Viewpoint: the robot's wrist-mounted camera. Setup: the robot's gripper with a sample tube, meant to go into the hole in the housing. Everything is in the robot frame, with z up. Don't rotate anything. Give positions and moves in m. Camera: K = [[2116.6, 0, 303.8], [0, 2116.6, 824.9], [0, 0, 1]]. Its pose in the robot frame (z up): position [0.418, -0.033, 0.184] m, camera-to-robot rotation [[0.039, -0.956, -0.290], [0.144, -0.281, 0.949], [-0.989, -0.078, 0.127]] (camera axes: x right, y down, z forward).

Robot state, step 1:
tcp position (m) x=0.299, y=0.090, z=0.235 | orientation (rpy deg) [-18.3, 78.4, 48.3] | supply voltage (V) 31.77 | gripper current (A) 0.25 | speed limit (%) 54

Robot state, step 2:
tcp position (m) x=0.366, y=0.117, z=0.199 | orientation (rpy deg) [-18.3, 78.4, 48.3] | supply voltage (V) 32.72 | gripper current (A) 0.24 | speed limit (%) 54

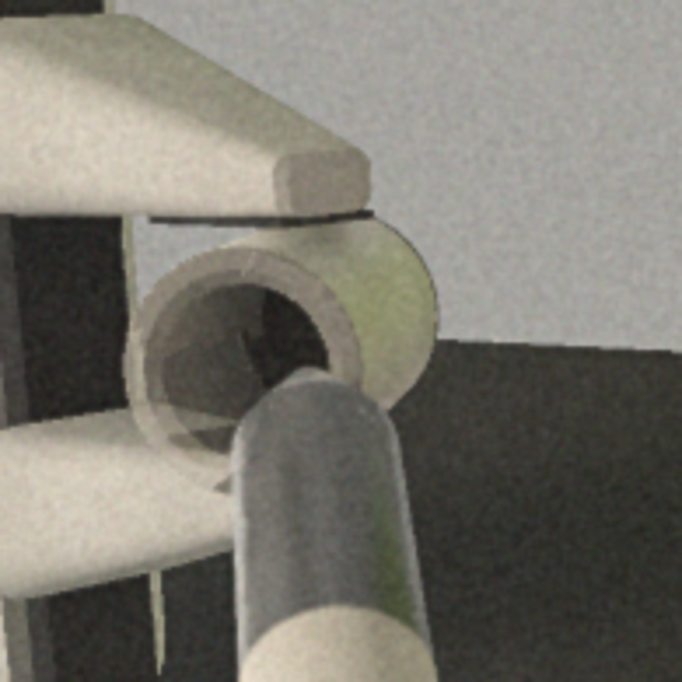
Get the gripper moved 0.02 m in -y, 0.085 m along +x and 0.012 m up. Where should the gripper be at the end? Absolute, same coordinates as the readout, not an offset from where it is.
x=0.451, y=0.097, z=0.211
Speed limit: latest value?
54%
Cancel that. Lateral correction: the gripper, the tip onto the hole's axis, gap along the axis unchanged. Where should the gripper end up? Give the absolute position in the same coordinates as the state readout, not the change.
x=0.366, y=0.118, z=0.207
